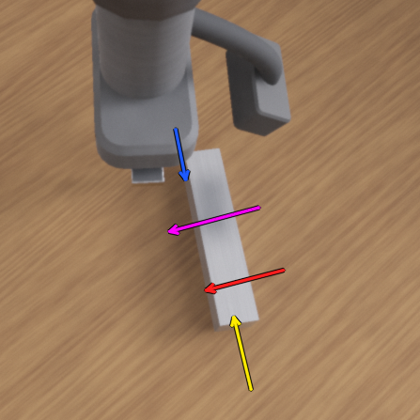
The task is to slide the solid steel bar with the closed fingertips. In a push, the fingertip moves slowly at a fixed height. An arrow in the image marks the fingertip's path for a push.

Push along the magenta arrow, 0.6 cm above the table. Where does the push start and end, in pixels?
From (258, 207) to (169, 231)

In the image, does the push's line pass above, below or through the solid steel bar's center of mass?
Above it

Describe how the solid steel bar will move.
It slides, and turns counterclockwise by about 40° (seen from above).
